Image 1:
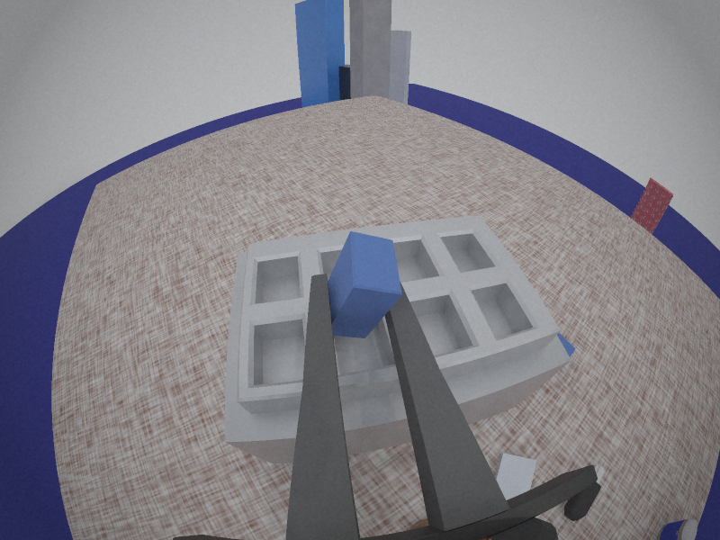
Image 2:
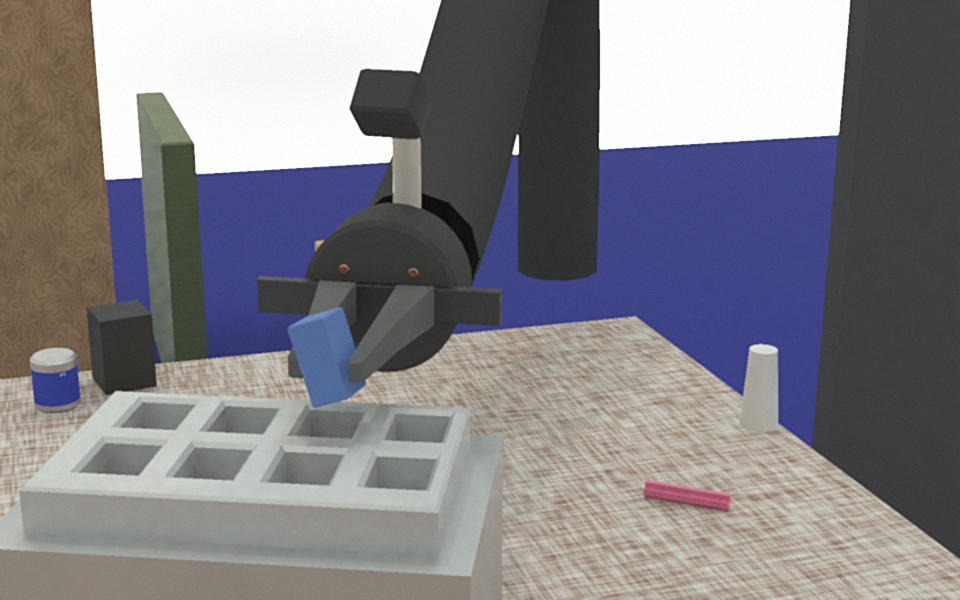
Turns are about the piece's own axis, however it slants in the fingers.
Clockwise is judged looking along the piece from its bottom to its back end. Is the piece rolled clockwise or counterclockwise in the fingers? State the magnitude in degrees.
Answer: Counterclockwise, 5°
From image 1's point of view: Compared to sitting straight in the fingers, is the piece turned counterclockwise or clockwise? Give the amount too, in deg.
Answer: Clockwise, 5°
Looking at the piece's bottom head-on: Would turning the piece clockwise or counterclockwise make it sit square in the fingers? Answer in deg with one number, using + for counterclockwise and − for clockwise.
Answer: -5
